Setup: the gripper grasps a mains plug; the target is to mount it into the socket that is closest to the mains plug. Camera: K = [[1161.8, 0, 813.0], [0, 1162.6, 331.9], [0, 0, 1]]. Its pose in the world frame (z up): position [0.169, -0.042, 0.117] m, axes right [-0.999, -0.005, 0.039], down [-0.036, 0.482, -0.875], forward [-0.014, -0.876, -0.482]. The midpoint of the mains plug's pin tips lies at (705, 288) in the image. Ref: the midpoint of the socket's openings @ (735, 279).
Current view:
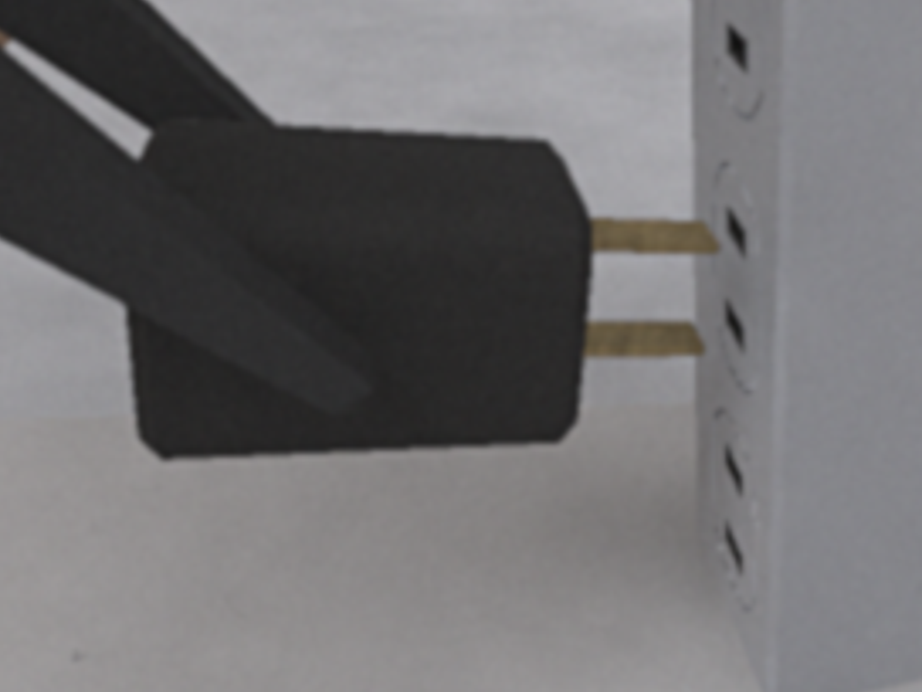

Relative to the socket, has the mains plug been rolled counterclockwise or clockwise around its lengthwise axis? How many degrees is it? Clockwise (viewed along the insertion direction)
0°

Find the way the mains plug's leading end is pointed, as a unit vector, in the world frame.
[-0.93, -0.34, -0.14]

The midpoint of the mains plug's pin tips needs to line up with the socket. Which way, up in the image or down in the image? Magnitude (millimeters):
0.7 mm up

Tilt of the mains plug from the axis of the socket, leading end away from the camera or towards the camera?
Away

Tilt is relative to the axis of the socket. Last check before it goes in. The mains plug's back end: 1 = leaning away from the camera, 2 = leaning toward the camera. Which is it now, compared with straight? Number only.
2

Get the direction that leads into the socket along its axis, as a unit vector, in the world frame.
[-0.95, -0.32, 0.00]

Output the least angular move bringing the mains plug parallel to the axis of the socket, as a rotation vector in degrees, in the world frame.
[-3, 8, -1]

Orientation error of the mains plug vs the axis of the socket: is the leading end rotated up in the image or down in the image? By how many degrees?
7° down

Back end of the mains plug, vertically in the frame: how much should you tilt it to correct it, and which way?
7°, down

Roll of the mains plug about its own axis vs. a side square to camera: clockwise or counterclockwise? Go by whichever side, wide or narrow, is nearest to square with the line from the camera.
Clockwise

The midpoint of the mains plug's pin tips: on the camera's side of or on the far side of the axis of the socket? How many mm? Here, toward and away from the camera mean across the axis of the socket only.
4.9 mm to the camera's side

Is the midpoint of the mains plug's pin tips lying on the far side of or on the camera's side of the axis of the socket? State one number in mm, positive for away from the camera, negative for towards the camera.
-4.9

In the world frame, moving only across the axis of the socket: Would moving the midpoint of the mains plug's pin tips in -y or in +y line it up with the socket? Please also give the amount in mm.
4.4 mm -y
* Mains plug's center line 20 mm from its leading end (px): (528, 287)
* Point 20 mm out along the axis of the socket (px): (566, 298)
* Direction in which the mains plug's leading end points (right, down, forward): [0.93, -0.01, 0.38]
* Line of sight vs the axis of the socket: 76°
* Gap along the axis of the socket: 4.8 mm
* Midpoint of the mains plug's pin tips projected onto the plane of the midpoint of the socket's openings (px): (746, 284)
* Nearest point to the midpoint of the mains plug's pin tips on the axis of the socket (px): (696, 283)
